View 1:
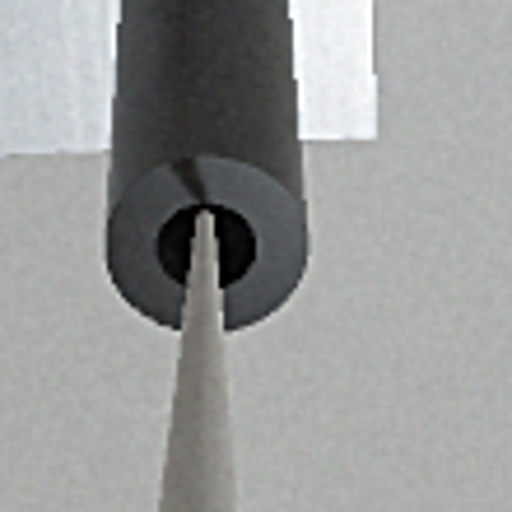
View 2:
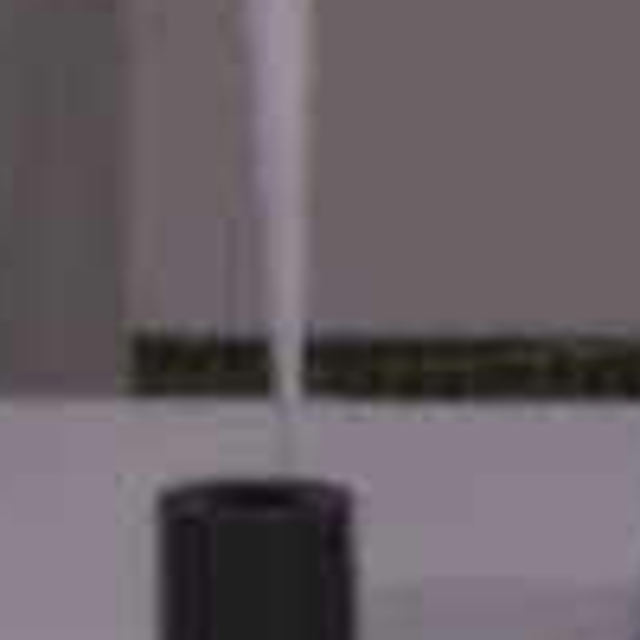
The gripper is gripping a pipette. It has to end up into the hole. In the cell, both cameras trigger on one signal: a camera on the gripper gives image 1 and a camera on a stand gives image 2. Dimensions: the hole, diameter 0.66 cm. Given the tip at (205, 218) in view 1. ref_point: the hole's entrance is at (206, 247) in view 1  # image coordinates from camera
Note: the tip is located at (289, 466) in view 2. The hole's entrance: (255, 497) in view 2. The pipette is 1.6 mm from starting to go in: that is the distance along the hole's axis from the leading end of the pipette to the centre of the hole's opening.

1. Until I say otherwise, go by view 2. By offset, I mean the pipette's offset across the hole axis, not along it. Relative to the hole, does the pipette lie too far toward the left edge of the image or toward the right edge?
It lies too far toward the right edge.

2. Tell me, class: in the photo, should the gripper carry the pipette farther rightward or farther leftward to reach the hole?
It should carry it farther leftward.

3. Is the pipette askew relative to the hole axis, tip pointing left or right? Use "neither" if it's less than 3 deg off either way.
neither

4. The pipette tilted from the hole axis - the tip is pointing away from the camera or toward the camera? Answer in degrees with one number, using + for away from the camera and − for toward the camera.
0.1

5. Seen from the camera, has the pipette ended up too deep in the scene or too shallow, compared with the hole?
Too deep

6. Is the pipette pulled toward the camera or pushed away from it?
pushed
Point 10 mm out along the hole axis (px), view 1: (206, 328)
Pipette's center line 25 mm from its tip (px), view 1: (200, 444)
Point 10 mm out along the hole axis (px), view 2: (254, 350)
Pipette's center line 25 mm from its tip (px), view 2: (279, 97)
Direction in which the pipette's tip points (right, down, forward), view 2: [0.04, 0.98, 0.19]
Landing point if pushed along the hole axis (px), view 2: (289, 490)
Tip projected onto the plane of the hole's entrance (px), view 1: (204, 205)
